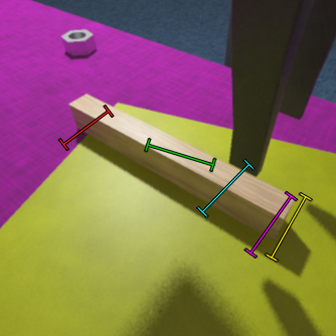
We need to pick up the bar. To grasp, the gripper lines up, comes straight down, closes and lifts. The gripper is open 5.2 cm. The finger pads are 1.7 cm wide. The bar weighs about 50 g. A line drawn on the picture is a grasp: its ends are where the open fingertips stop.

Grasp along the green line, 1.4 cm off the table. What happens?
A finger hits the bar on the way in.
